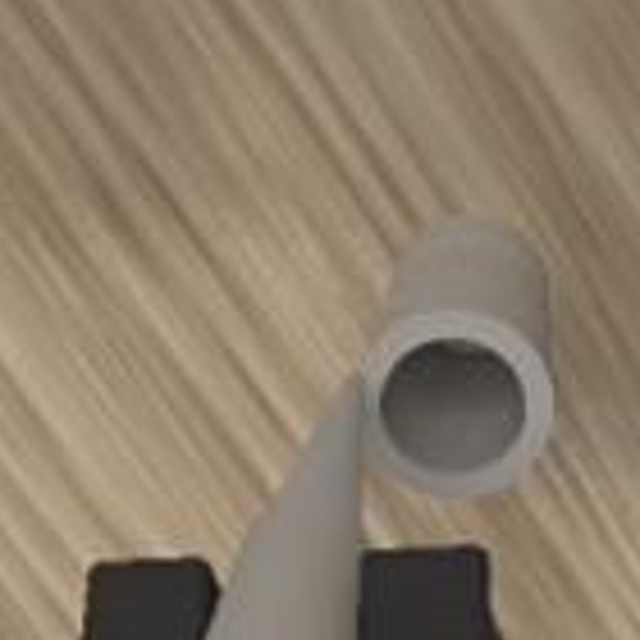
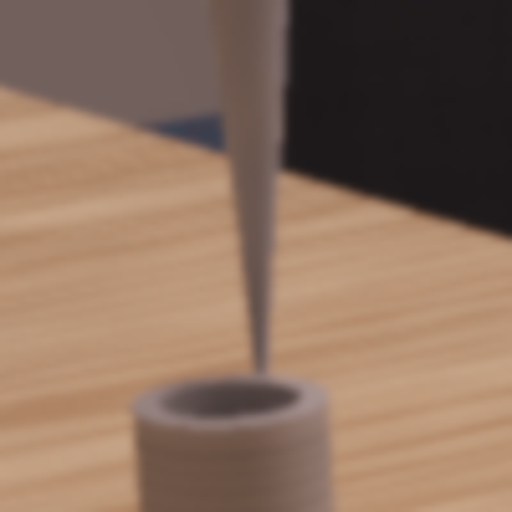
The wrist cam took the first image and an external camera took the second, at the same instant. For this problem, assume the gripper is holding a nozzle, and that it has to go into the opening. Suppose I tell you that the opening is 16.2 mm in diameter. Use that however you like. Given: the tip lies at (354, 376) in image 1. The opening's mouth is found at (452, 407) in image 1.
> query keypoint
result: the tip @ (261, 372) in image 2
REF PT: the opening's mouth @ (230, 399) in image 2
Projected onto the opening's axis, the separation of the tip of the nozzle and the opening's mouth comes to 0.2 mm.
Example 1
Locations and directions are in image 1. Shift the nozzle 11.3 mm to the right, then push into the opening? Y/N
Yes. It's already straight, so go ahead.
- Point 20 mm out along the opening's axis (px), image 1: (442, 478)
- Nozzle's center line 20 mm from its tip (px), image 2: (255, 202)
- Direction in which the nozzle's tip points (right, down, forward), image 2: [0.04, 0.94, 0.35]
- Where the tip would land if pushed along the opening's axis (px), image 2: (261, 373)
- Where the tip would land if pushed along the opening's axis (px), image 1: (355, 376)
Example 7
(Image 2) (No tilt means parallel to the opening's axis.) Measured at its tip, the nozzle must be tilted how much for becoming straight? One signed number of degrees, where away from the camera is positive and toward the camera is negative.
-2°
